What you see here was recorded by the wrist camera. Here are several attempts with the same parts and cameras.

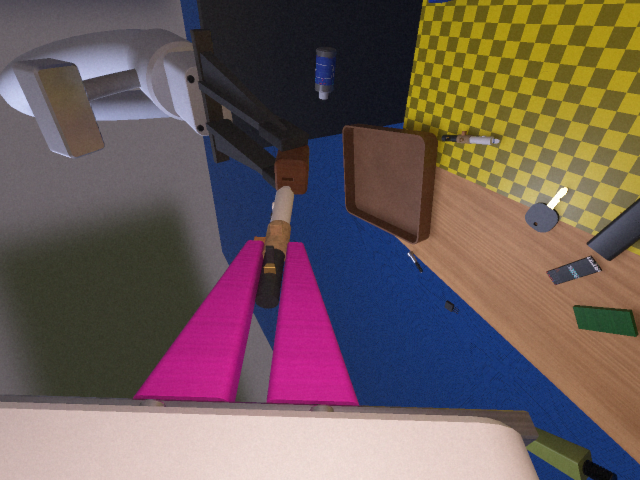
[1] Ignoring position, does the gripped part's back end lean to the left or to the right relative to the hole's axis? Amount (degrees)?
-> 0°

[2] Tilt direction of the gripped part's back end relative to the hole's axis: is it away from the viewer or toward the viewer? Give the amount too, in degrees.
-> 0°

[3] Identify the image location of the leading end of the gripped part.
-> (286, 186)

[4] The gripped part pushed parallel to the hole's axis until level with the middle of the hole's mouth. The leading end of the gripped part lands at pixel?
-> (287, 179)

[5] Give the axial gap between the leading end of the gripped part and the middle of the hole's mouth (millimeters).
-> 6.5 mm

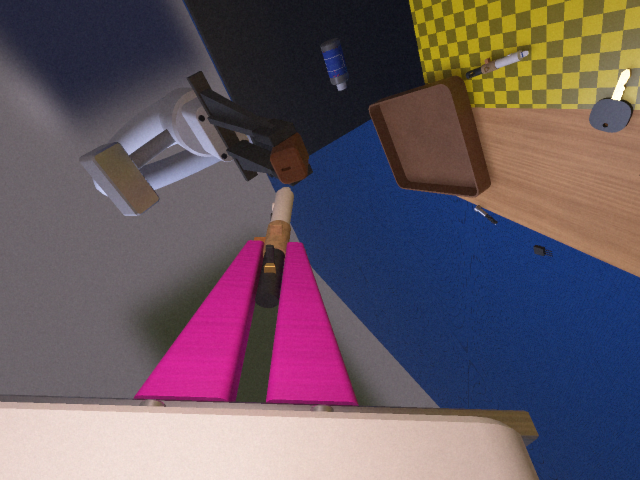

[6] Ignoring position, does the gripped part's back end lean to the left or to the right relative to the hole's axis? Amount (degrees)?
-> 0°

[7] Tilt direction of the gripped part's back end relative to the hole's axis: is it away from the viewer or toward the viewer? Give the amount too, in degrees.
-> toward, 1°

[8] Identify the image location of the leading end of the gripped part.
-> (286, 187)

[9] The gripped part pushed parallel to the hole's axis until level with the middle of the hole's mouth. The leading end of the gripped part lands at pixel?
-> (290, 165)

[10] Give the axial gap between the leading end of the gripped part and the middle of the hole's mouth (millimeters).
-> 21.6 mm

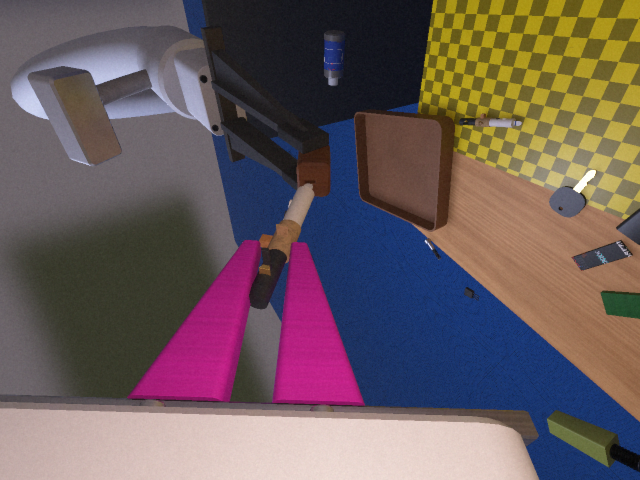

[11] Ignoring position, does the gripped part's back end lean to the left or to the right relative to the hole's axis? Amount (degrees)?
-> left, 12°

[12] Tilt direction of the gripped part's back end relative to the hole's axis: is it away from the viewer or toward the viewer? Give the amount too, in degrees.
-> away, 1°

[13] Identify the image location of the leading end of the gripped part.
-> (309, 184)

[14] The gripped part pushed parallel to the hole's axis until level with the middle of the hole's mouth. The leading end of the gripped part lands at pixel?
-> (309, 179)

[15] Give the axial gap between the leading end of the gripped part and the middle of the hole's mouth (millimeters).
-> 4.1 mm

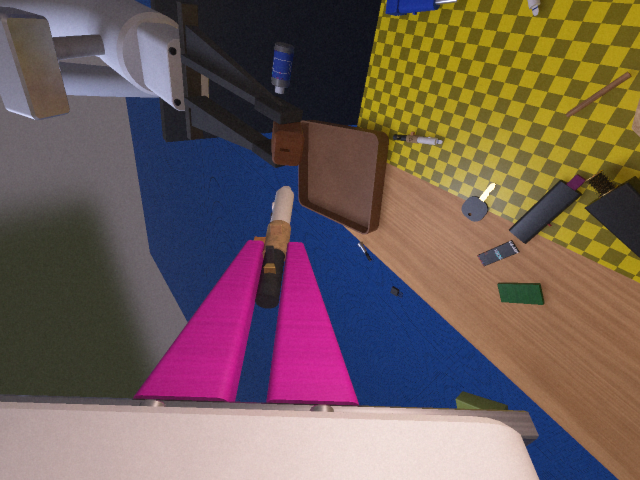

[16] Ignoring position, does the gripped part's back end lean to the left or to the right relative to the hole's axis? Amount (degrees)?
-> left, 8°

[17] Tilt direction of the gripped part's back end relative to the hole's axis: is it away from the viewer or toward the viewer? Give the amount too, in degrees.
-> 0°

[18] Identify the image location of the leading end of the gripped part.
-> (286, 186)

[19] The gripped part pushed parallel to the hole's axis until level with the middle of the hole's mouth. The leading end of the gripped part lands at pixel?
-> (283, 158)

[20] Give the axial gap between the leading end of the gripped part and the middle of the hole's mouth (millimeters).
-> 29.6 mm

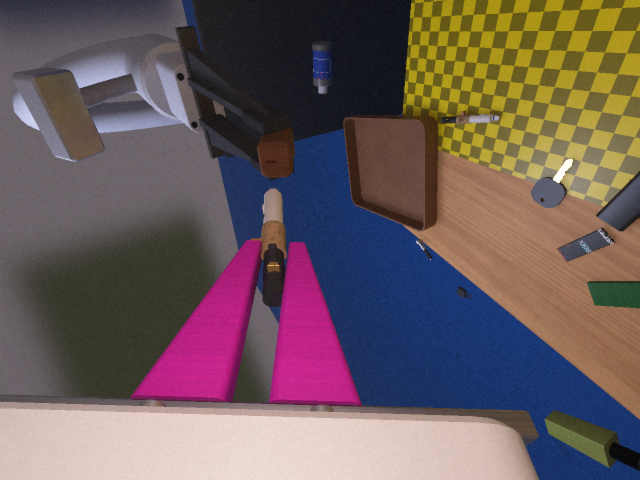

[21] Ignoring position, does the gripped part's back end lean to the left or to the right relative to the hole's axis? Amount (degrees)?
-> right, 7°

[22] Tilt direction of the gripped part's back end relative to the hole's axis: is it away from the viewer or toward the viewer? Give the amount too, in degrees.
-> toward, 4°

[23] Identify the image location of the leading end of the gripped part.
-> (272, 188)

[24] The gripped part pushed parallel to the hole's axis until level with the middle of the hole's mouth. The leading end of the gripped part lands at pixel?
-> (276, 173)

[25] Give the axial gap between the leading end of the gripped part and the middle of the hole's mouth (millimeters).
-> 14.5 mm

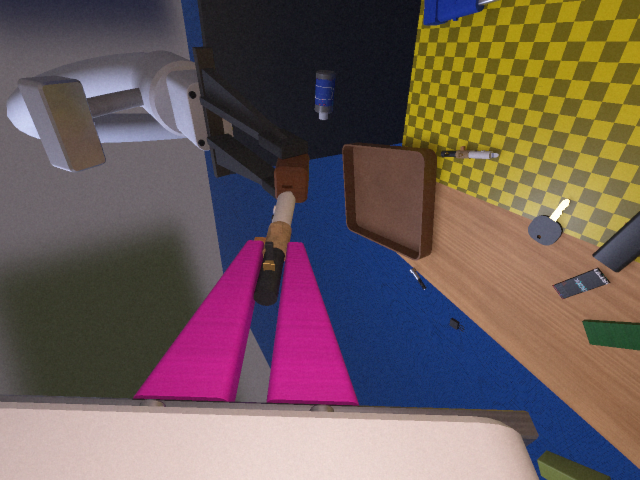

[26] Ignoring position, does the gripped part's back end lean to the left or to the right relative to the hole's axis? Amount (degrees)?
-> left, 1°

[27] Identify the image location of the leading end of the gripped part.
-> (288, 191)

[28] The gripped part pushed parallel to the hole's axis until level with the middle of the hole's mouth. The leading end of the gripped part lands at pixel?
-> (288, 189)

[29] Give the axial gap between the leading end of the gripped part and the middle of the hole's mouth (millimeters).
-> 2.6 mm
